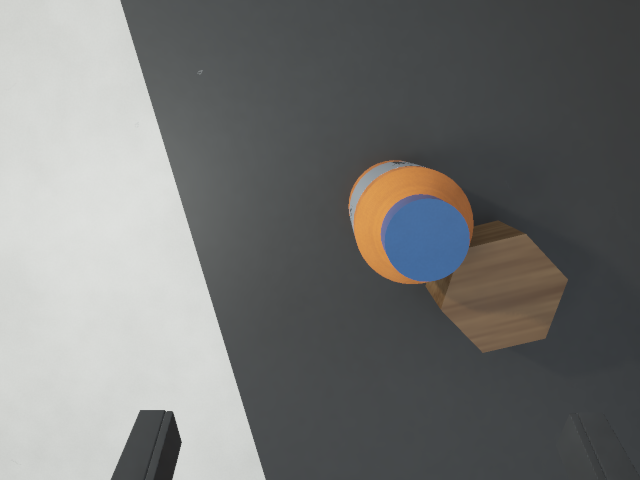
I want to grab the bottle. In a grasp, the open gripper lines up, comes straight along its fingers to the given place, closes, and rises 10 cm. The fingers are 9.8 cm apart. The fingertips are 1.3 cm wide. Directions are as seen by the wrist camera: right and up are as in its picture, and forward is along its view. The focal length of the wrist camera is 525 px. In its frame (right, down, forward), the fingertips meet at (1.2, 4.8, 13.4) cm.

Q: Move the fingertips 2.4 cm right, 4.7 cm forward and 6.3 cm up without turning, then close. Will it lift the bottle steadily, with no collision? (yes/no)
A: yes
